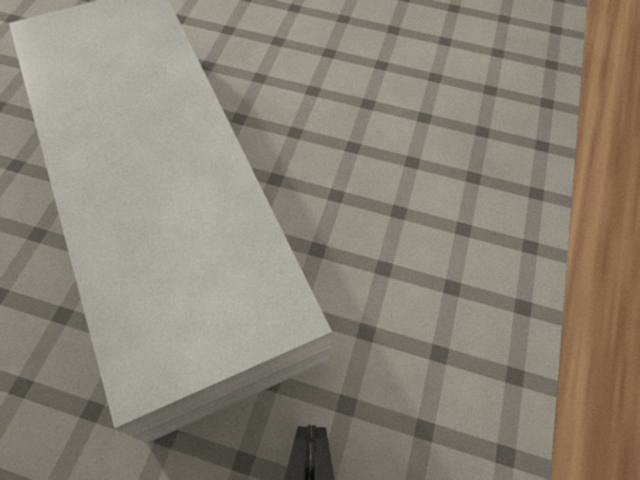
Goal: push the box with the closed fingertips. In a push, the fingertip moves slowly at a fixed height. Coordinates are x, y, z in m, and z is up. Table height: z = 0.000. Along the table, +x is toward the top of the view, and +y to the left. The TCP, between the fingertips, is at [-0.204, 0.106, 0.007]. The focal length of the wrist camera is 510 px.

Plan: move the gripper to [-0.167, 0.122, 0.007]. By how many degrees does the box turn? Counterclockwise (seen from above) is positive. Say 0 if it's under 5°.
0
